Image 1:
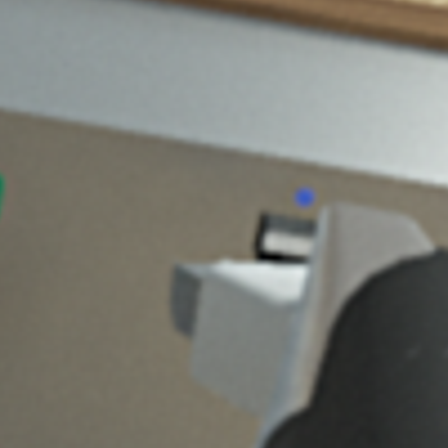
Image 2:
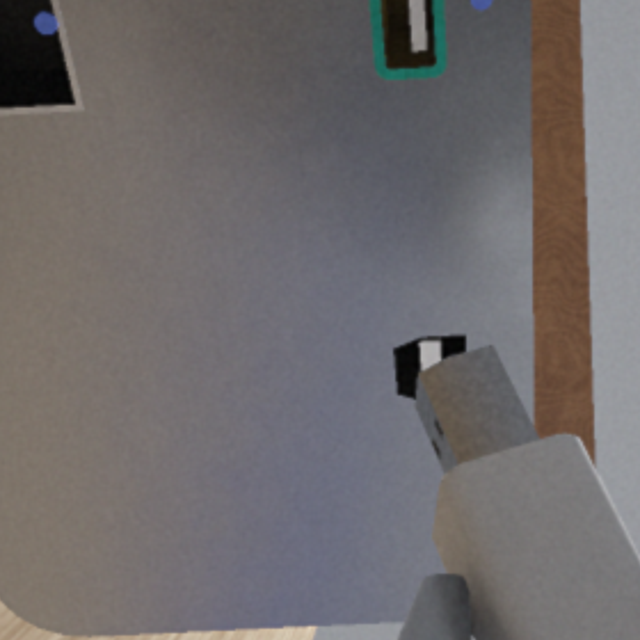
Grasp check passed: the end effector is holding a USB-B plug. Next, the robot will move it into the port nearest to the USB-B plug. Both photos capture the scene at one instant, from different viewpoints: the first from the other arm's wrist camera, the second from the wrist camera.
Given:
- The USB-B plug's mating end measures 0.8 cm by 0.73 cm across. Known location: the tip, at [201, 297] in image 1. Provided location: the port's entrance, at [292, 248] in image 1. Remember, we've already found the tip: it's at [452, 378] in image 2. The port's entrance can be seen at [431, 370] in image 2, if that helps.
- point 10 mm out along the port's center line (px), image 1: [292, 295]
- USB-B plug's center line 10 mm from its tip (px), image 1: [243, 320]
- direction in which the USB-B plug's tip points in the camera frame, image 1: [-0.43, -0.29, 0.86]
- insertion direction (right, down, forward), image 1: [0.03, -0.57, 0.82]
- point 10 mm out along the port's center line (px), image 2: [432, 422]
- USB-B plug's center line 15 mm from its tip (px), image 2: [514, 513]
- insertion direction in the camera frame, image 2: [-0.01, -0.56, 0.83]
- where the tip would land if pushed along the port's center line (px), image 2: [448, 287]
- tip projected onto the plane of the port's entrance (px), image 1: [205, 215]
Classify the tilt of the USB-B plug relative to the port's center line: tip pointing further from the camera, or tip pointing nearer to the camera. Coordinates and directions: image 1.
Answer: further
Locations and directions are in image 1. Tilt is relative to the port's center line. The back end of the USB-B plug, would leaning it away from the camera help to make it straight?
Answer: Yes
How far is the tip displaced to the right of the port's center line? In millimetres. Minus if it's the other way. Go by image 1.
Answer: -9.8
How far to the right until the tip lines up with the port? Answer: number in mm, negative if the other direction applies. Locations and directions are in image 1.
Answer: +9.8
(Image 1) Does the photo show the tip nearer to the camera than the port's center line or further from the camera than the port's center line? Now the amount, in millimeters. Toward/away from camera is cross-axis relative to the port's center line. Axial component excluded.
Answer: 4.1 mm nearer
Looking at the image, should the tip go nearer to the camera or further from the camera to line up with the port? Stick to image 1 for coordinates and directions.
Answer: further
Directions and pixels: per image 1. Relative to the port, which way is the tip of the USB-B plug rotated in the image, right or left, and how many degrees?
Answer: Left, 27 degrees
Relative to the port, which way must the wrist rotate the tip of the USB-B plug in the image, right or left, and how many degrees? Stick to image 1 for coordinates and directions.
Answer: Right, 27 degrees
